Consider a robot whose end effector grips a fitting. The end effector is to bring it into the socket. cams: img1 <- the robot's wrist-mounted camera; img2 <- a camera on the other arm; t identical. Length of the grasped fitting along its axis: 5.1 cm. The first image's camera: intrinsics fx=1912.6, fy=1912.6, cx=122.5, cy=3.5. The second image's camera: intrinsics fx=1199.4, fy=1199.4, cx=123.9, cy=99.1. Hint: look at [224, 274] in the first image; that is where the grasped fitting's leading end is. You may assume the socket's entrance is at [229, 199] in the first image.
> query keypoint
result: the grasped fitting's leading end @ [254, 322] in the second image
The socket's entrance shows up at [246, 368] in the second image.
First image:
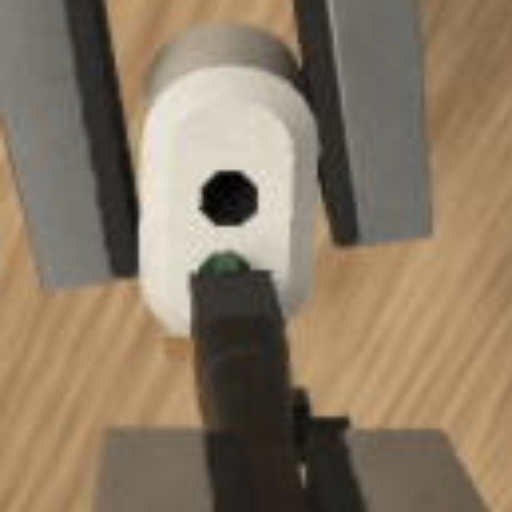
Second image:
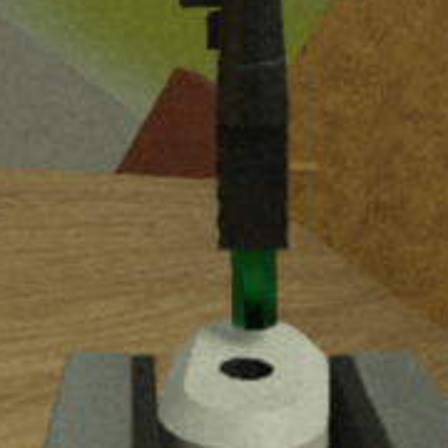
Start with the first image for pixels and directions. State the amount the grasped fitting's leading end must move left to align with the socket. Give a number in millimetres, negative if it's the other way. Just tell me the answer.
-0.9
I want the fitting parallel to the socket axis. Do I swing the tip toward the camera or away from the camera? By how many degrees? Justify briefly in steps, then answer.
Tip at [224, 274]
30 mm back along its center line: [255, 439]
If it were straight, that would be at [239, 454]
The difference has a component of 13.5 px toward the camera
At about 14.28 px/mm, that's 13.5 / 14.28 = 0.9 mm
Its back end leans asin(0.9 / 30) = 2° that way, so its tip points away from the camera
Answer: 2° toward
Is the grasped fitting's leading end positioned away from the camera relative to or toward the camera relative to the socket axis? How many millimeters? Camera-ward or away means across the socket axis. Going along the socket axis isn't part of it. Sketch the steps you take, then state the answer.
The first image: tip at [224, 274], socket at [229, 199]
The second image: tip at [254, 322], socket at [246, 368]
Let g be the gap along the axis, d the offset away from the first image's camera, and s the offset to the right in the first image
s ≈ -0.9 mm
In the first image it looks 5.9 mm out along the axis: 0.35 g + 0.94 d + 0.01 s = 5.9
In the second image it looks 4.2 mm out along the axis: 0.91 g + 0.41 d - 0.02 s = 4.2
Solving: g = 2.1 mm, d = 5.5 mm
Answer: 5.5 mm away
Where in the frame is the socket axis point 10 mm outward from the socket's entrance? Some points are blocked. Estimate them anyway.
[233, 245]
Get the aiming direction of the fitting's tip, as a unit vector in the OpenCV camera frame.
[-0.01, -0.21, 0.98]
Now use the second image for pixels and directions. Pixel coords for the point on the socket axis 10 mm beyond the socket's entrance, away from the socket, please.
[249, 258]
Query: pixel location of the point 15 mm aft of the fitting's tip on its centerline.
[252, 163]
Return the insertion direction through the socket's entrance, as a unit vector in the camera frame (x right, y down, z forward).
[0.00, 0.98, 0.21]
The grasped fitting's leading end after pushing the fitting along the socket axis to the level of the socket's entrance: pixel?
[254, 343]
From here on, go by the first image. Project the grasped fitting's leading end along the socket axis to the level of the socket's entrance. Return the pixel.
[223, 264]
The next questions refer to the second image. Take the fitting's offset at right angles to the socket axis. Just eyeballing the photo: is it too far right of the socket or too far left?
It's too far right.
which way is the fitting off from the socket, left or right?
right
